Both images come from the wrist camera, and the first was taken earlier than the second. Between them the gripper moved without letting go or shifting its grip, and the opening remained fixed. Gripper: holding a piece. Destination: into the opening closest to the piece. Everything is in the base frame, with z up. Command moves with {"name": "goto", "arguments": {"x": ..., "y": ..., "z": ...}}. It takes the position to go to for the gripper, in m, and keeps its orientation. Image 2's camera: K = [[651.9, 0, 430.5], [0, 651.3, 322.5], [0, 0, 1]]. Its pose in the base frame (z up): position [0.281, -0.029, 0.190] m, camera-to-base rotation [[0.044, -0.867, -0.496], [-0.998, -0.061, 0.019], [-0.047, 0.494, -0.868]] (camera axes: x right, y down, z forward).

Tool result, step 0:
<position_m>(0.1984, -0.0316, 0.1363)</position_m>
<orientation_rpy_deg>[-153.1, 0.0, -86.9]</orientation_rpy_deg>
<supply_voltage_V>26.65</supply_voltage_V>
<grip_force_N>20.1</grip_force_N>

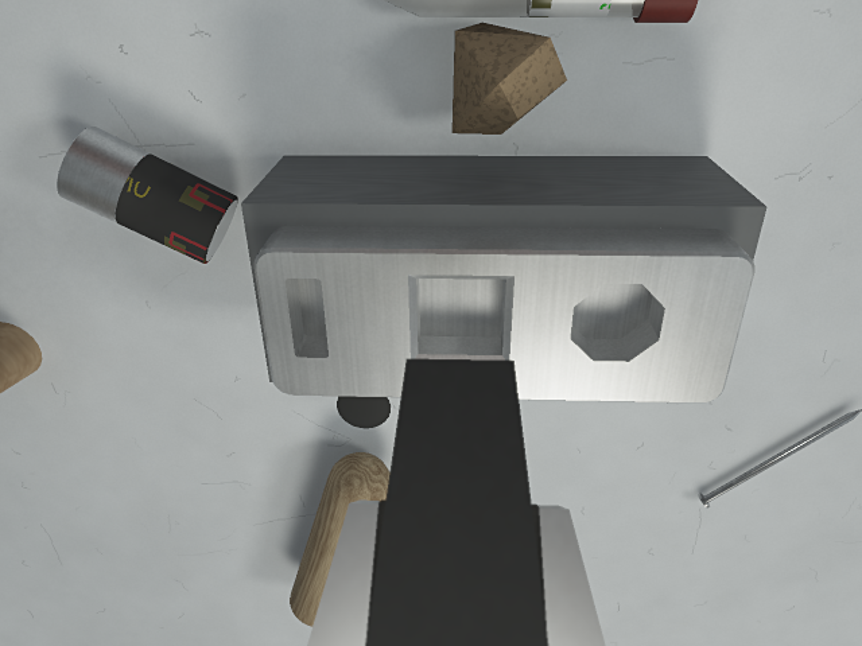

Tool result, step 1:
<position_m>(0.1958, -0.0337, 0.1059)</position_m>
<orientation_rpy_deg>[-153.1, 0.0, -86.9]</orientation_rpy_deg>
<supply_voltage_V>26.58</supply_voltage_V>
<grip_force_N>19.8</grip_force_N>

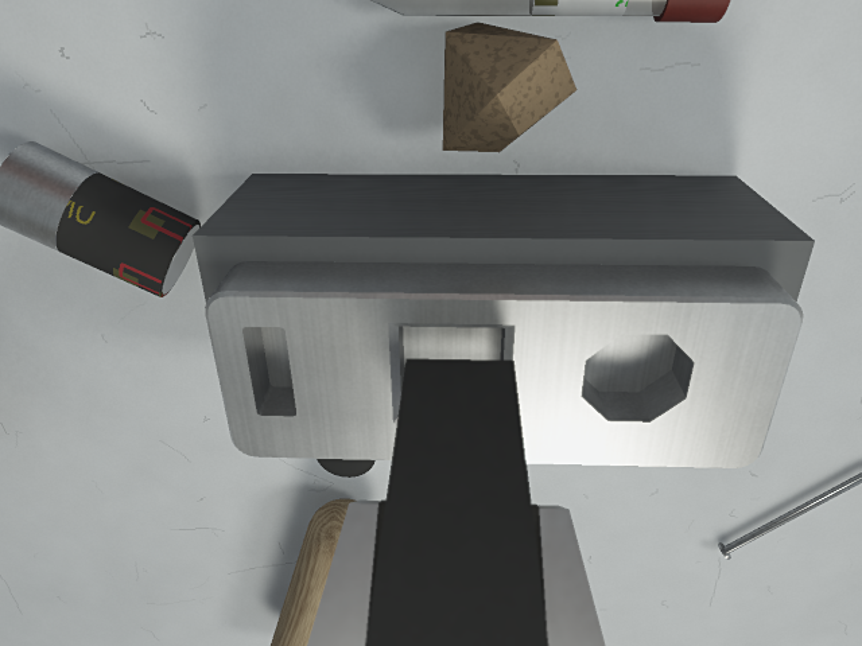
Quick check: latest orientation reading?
[-153.1, 0.0, -86.9]

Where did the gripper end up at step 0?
(0.1984, -0.0316, 0.1363)
